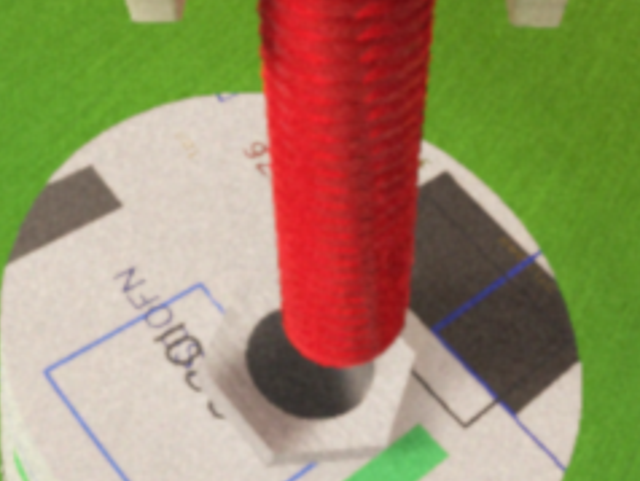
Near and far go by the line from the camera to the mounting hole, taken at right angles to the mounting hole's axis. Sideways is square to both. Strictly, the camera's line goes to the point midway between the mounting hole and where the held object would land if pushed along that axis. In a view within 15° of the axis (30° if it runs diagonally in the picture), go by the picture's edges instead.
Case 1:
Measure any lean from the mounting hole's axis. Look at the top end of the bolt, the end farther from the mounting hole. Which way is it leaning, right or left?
Left

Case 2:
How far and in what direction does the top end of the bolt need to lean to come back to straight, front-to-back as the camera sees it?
7° away from the camera

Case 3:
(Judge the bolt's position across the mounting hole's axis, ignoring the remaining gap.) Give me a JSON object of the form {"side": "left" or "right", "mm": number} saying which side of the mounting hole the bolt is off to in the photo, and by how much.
{"side": "right", "mm": 1}

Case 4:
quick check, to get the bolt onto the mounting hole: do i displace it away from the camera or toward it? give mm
toward the camera, 8 mm

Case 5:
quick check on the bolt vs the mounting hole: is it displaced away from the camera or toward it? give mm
away from the camera, 8 mm
